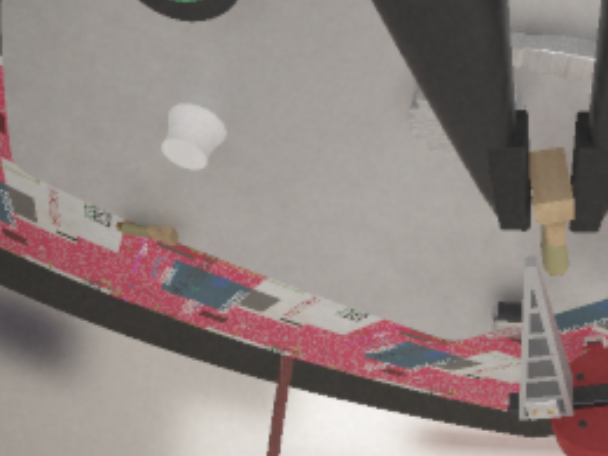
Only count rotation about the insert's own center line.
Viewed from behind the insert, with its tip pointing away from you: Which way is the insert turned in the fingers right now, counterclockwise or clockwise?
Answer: counterclockwise

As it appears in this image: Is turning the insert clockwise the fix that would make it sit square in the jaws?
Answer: yes
